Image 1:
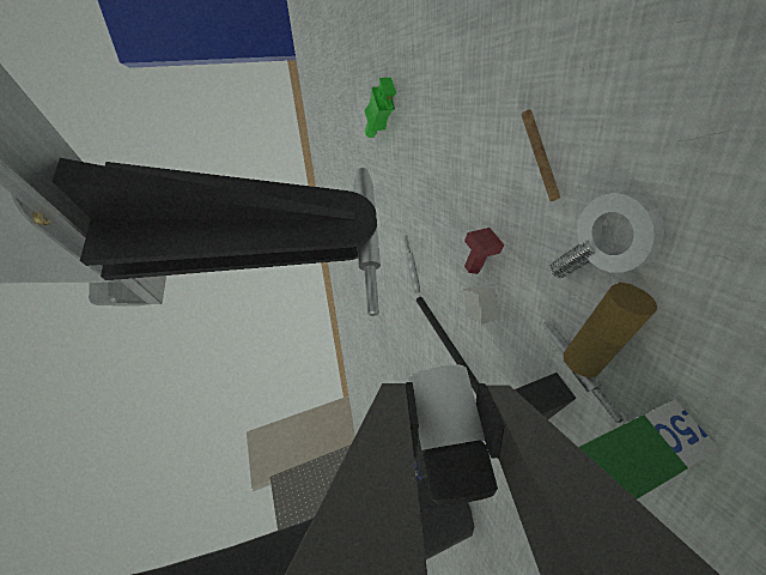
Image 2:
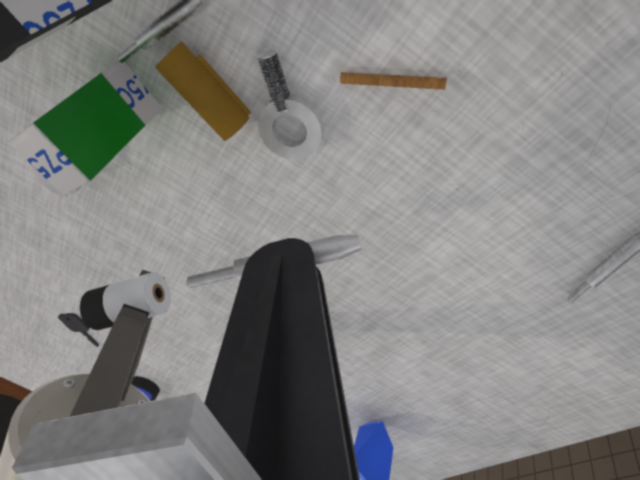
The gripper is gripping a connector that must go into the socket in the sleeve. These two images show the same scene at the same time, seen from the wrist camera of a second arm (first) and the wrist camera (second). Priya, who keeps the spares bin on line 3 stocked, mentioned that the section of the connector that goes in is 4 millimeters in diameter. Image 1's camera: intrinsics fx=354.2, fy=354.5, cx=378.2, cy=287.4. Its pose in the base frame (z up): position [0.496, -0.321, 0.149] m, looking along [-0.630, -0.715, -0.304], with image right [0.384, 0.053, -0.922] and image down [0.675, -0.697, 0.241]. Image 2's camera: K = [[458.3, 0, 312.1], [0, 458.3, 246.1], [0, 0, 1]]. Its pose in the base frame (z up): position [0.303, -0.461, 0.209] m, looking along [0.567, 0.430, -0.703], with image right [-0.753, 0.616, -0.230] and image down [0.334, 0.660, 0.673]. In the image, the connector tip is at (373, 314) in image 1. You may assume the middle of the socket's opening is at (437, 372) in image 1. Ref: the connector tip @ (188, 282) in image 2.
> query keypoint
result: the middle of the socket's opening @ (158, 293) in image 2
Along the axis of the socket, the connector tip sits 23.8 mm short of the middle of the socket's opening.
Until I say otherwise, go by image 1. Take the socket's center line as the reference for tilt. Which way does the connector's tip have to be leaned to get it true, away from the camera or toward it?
Toward
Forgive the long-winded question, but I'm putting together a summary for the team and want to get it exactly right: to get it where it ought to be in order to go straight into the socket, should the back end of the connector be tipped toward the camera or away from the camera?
Away
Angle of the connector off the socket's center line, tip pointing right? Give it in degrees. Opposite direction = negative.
-4
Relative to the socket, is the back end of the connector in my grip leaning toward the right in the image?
Yes
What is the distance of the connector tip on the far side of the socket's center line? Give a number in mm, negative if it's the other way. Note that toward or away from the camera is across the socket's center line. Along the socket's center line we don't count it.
+7.1
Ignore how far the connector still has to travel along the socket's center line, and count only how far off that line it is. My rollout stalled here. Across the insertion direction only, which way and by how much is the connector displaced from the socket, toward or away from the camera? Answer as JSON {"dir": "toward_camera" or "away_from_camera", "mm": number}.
{"dir": "away_from_camera", "mm": 7.1}
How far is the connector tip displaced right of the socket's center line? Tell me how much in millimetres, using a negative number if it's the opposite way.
-15.9
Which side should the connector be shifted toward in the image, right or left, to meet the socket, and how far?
Right, 15.9 mm
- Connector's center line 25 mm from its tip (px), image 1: (368, 248)
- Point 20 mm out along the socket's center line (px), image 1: (422, 308)
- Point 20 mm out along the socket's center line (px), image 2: (203, 280)
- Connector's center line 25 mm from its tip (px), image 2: (257, 266)
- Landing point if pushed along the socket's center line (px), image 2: (129, 298)
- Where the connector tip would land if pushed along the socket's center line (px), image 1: (384, 386)
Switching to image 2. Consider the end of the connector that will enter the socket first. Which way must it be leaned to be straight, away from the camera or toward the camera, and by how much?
Away from the camera, 5°
